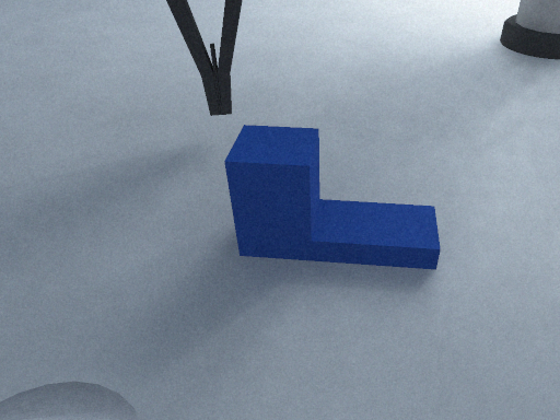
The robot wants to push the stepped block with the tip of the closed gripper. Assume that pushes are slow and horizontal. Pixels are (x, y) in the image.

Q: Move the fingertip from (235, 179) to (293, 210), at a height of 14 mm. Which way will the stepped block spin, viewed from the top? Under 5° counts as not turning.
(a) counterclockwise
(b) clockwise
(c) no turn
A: a
